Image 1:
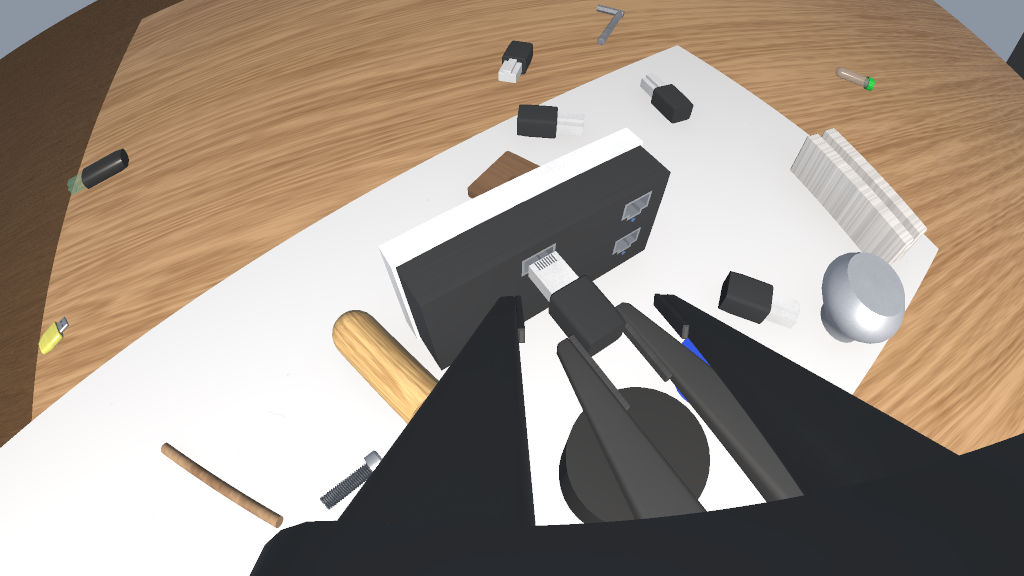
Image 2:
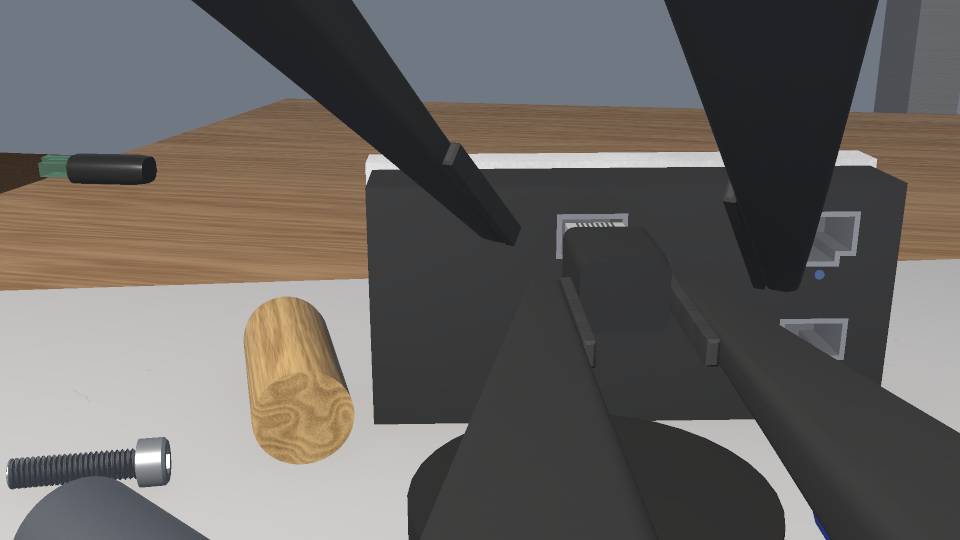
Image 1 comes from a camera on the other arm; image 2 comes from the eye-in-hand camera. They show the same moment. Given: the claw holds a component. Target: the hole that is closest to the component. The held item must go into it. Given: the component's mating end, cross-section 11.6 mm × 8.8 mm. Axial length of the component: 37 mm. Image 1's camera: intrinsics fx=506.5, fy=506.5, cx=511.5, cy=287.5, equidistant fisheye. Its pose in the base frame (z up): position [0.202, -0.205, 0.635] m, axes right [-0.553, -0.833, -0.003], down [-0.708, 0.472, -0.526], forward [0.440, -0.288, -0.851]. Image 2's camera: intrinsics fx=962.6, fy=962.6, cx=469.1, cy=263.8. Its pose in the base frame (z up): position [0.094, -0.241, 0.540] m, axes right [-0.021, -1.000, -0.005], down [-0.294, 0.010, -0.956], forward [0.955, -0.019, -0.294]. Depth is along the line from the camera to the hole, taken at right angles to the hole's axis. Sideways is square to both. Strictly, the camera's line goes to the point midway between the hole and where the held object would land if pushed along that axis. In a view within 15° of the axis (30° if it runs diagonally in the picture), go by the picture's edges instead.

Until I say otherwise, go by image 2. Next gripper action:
It's lined up and straight, so push it straight in.
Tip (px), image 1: (541, 263)
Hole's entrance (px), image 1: (538, 259)
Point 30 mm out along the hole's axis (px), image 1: (590, 321)
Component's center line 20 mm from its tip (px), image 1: (575, 303)
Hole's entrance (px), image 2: (591, 236)
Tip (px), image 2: (593, 238)
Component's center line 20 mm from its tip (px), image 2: (608, 267)
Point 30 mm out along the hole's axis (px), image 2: (616, 282)
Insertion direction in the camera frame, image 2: [-0.02, -0.29, 0.96]
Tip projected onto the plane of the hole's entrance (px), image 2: (591, 235)
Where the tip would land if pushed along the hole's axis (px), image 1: (538, 259)
